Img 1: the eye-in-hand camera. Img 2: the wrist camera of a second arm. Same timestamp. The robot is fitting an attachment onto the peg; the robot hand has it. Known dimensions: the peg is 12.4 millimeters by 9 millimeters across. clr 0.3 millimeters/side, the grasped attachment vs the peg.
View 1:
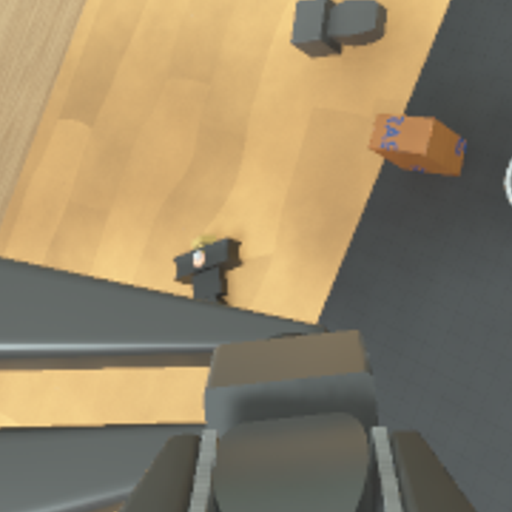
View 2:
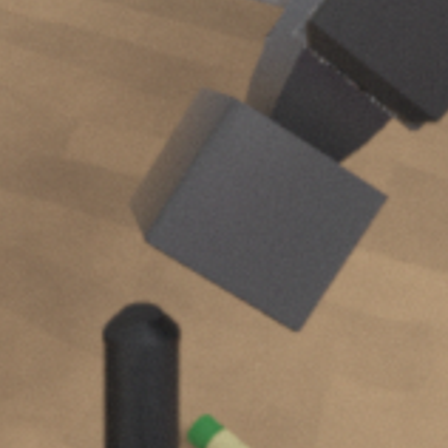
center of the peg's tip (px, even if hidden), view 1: [290, 357]
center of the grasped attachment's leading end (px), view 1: [294, 397]
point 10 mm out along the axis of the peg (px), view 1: [287, 343]
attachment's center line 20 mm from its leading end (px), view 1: [295, 459]
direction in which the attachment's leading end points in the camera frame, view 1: [-0.02, -0.13, 0.99]
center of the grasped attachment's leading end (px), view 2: [205, 263]
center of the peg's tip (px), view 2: [141, 311]
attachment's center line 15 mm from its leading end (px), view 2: [277, 152]
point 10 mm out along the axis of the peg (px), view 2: [141, 225]
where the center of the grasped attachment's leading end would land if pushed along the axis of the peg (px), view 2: [205, 309]
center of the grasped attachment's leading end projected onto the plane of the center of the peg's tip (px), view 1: [295, 403]

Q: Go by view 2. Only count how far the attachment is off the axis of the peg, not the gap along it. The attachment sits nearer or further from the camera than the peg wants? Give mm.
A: Further, 1.2 mm.

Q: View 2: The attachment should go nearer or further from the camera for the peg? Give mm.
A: Nearer, 1.2 mm.

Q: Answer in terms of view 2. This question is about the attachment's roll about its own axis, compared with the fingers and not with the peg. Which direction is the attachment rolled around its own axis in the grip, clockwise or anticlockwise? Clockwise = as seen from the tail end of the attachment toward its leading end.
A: anticlockwise

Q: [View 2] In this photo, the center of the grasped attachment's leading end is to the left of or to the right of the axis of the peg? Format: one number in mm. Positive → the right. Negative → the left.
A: 7.3

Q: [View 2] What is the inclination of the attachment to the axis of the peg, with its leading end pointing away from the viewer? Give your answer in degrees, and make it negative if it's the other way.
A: -4

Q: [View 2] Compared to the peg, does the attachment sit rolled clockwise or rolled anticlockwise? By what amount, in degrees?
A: anticlockwise, 6 degrees

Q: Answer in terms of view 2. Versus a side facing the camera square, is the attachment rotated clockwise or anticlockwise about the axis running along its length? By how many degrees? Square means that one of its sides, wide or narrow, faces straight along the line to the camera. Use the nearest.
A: anticlockwise, 15 degrees

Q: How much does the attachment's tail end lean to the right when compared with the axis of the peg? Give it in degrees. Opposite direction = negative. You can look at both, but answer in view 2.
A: 32
